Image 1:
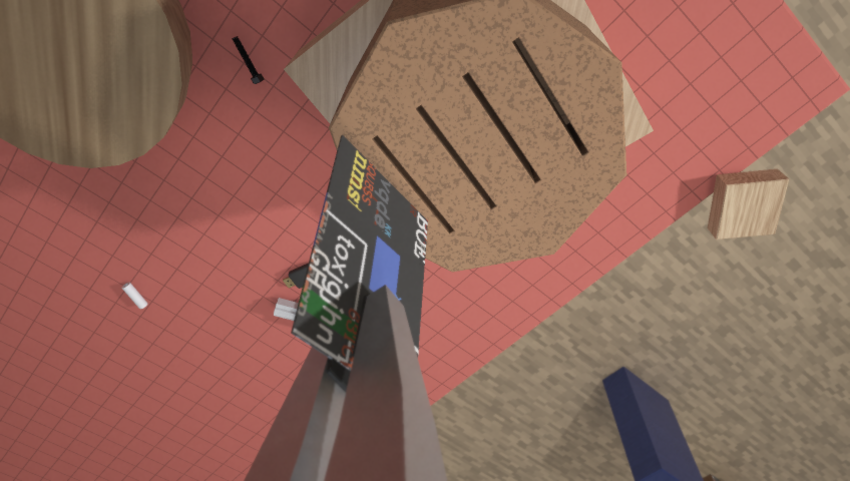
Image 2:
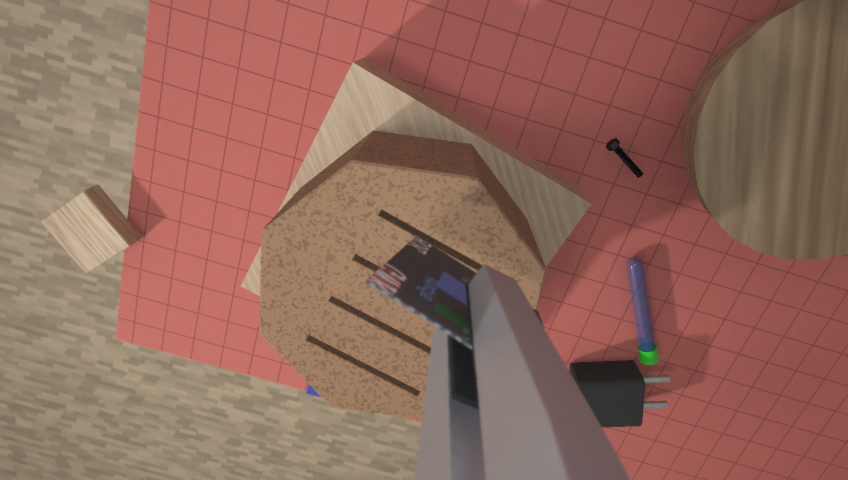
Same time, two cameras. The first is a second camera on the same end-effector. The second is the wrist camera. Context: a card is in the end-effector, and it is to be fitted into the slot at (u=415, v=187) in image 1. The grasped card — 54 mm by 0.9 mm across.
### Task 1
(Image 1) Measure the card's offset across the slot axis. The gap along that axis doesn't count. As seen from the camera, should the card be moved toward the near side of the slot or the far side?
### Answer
far
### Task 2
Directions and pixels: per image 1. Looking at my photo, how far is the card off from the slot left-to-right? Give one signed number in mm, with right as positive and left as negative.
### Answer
-12 mm
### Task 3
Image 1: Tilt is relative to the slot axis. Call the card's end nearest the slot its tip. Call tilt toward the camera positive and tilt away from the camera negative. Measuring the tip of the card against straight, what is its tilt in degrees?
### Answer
+15°
